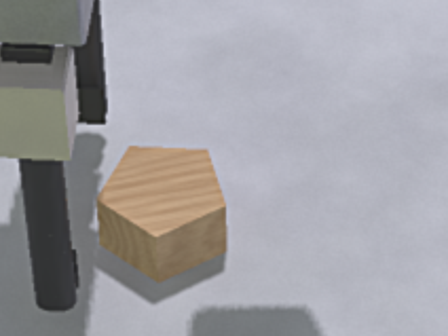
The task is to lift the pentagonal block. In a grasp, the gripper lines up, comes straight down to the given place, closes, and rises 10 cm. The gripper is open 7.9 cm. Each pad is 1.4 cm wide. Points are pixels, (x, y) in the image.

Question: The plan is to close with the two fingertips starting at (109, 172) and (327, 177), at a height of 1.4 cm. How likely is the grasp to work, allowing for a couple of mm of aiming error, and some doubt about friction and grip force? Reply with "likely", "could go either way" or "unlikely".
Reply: could go either way
